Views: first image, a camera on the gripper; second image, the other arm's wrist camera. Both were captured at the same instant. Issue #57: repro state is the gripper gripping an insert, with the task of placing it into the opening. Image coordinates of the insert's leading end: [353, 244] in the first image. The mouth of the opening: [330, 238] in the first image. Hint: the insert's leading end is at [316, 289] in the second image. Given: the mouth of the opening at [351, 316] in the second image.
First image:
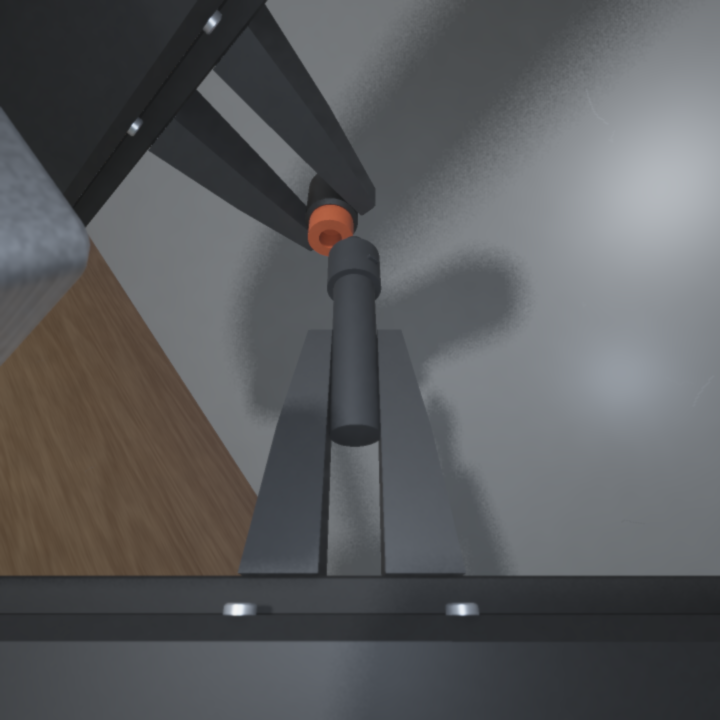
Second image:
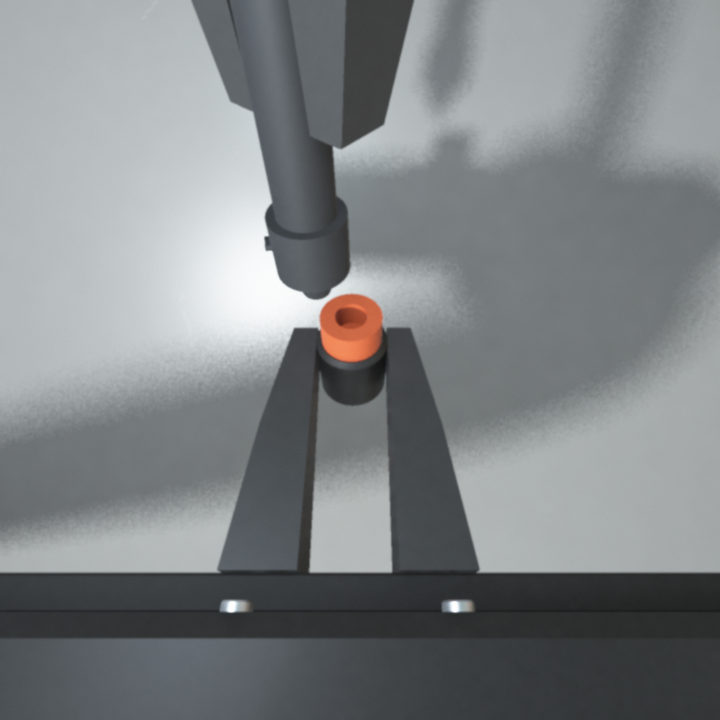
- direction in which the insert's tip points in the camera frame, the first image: [-0.01, -0.82, 0.58]

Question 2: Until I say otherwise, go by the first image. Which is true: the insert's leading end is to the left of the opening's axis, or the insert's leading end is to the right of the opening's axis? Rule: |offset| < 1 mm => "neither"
right
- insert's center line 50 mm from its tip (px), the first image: [354, 386]
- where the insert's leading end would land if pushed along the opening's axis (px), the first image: [353, 232]

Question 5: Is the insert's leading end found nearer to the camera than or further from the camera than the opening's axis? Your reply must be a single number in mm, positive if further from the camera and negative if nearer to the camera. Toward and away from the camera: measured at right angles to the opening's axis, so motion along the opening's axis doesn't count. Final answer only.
-3.0

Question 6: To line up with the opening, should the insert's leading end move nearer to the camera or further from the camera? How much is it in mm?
further, 3.0 mm
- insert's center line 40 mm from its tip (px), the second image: [287, 79]
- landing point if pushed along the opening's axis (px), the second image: [319, 307]

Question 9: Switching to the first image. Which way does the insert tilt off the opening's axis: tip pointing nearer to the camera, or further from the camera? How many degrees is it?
further, 0.1°

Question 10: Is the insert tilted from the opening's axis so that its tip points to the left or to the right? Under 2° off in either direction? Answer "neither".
neither
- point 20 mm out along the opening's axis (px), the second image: [348, 243]
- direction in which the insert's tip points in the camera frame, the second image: [0.02, 0.59, 0.81]
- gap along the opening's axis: 5.6 mm

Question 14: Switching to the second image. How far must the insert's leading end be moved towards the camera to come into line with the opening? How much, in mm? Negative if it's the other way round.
3.4
